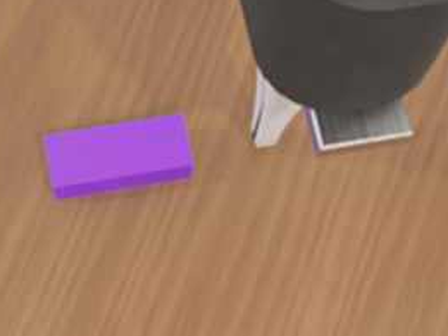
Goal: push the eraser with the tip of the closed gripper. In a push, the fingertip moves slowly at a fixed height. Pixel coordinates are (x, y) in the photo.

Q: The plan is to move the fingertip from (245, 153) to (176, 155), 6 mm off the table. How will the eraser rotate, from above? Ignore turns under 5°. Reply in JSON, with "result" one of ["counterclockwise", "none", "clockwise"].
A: {"result": "none"}
